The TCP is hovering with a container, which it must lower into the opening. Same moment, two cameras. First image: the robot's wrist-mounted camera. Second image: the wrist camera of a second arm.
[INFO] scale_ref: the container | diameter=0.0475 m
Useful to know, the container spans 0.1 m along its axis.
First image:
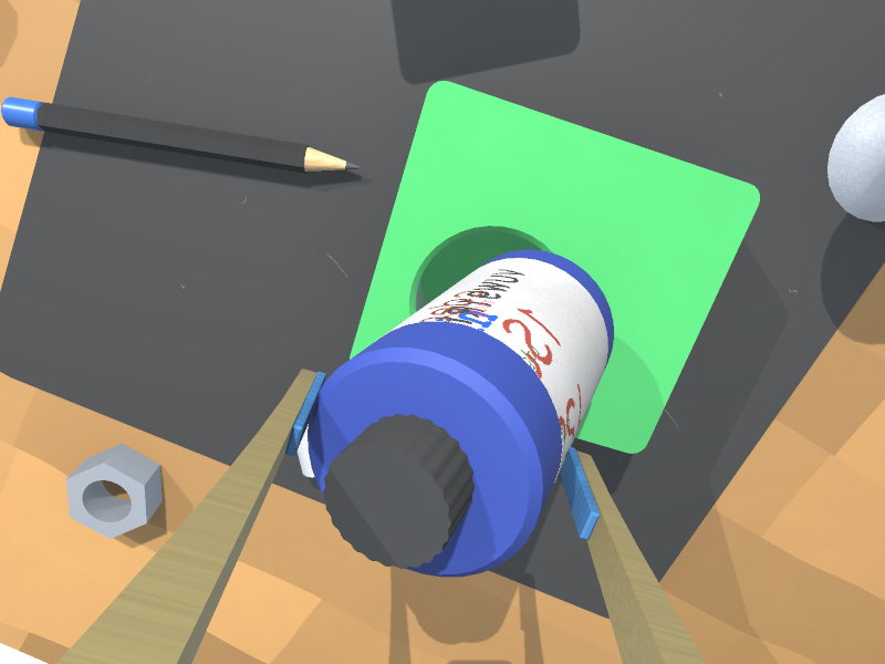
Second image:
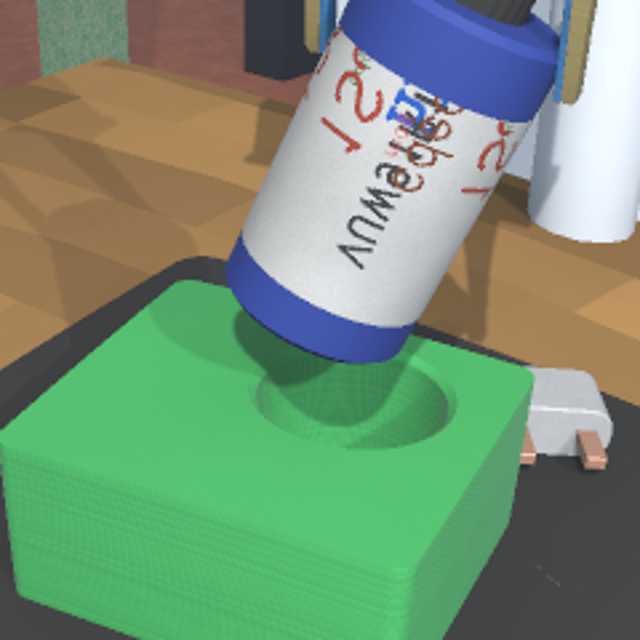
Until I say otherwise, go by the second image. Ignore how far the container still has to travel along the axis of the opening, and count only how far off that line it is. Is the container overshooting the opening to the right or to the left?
left

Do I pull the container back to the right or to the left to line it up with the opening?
right

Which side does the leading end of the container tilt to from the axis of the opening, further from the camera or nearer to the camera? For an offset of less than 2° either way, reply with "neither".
neither

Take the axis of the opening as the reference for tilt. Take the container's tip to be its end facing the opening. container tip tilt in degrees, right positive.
-21

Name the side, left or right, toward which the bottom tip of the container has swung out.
left

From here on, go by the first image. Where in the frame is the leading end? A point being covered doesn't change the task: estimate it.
(533, 327)

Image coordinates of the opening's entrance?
(490, 306)

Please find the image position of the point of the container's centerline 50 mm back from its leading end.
(479, 392)

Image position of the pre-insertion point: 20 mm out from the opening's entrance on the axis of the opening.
(494, 326)

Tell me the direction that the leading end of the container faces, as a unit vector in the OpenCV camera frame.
[0.36, -0.31, 0.88]

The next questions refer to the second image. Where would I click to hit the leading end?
(312, 308)

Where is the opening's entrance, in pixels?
(353, 391)

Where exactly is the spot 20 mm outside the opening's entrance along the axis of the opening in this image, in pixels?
(358, 323)

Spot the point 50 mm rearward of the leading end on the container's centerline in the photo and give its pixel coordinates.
(399, 139)

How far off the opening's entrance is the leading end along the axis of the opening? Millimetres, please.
23.2 mm

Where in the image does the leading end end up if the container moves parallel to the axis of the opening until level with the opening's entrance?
(308, 387)

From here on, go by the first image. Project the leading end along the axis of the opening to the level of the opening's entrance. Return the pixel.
(525, 304)
